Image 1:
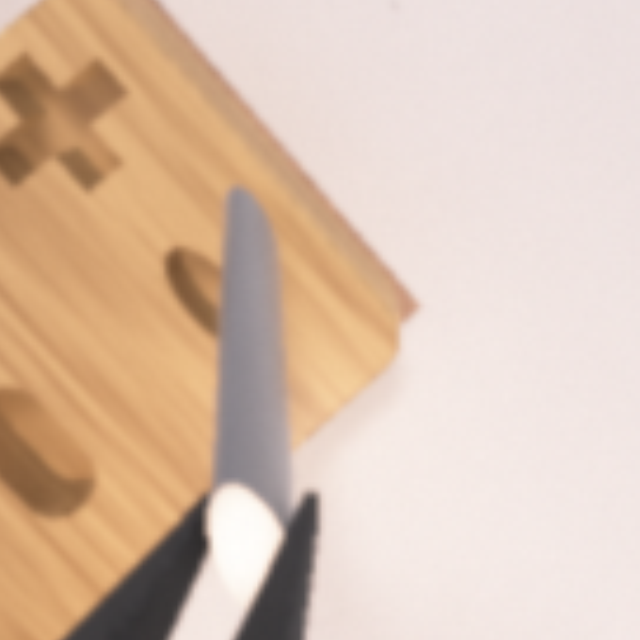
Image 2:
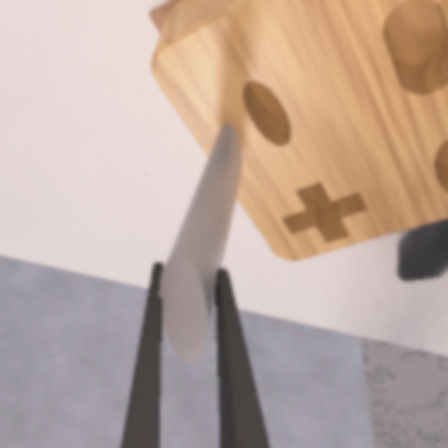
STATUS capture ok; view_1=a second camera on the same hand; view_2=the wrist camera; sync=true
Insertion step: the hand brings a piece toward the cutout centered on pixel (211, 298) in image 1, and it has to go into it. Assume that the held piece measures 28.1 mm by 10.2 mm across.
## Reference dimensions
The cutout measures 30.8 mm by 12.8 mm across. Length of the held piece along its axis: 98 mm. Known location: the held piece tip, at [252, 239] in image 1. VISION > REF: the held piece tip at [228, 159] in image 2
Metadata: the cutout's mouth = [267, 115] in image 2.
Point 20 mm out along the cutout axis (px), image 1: [198, 321]
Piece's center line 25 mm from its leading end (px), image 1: [253, 296]
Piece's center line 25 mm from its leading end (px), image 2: [221, 184]
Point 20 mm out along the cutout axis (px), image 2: [267, 147]
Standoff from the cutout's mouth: 10.2 mm
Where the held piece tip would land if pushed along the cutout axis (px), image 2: [230, 143]
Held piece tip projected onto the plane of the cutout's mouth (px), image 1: [257, 231]

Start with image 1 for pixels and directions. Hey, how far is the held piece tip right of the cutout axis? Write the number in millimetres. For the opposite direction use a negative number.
+10.7

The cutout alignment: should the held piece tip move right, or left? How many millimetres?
Left, 10.7 mm

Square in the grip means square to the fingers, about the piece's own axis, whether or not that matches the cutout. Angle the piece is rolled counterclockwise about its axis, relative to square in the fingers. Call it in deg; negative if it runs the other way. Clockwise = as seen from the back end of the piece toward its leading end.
+14

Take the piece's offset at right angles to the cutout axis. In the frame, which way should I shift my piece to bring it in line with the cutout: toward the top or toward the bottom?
bottom

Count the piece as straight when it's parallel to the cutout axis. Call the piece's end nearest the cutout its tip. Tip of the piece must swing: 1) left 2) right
2

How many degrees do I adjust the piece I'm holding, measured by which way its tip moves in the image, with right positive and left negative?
6°

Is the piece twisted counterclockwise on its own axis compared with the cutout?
No

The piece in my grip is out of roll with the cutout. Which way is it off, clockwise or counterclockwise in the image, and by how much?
Clockwise, by 23°.

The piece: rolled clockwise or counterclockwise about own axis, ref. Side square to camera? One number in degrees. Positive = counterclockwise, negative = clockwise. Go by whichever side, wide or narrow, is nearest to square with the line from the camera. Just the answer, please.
+17

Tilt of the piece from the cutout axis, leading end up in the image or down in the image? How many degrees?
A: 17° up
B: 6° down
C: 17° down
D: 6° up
A
